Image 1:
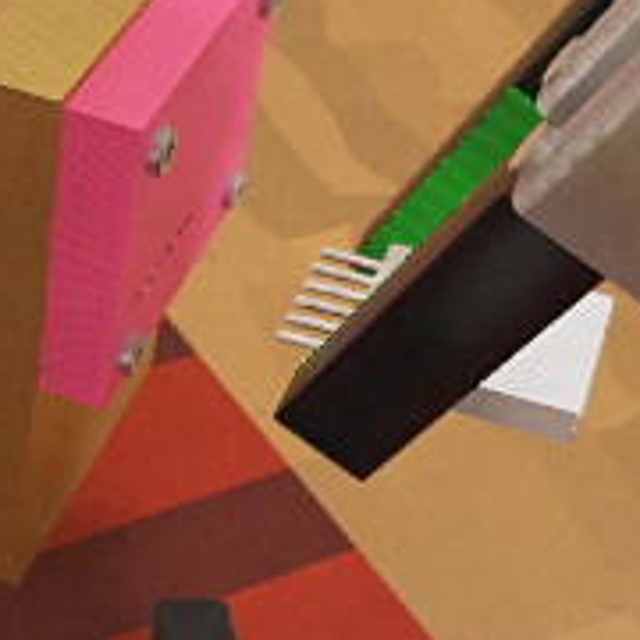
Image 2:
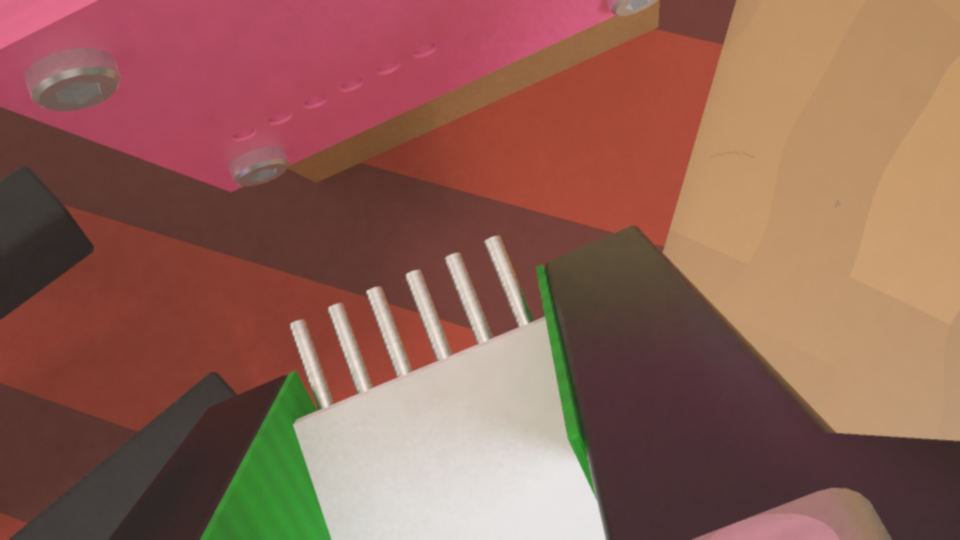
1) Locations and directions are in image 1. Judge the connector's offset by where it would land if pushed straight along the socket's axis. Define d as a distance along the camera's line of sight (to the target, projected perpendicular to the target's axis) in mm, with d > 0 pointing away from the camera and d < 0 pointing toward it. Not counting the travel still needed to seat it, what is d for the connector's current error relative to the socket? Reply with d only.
-2.0

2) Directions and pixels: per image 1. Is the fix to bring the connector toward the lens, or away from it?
Away from the lens, 2.0 mm.

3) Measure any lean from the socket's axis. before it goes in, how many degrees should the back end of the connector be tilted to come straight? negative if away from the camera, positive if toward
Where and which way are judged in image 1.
-3°

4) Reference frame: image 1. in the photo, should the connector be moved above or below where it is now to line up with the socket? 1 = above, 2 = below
2

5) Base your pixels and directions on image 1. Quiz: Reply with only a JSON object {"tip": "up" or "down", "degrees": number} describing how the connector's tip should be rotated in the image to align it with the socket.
{"tip": "up", "degrees": 3}

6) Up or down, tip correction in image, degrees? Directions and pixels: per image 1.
Up 3°

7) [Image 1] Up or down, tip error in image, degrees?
Down 3°
